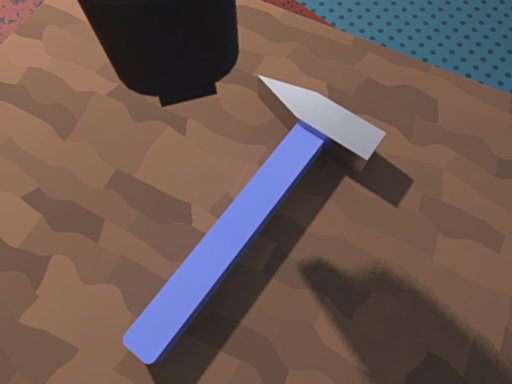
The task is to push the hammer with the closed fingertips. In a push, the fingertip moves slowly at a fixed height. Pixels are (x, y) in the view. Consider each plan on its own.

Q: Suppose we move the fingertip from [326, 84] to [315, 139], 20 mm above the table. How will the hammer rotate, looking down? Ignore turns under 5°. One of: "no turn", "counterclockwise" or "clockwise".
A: no turn

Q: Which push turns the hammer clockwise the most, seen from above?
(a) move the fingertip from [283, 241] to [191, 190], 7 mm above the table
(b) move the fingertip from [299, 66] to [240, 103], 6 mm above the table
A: (a)

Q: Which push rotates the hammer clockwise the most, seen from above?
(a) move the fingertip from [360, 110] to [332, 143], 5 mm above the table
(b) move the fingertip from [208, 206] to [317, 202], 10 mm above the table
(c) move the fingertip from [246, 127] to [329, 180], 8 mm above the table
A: (a)
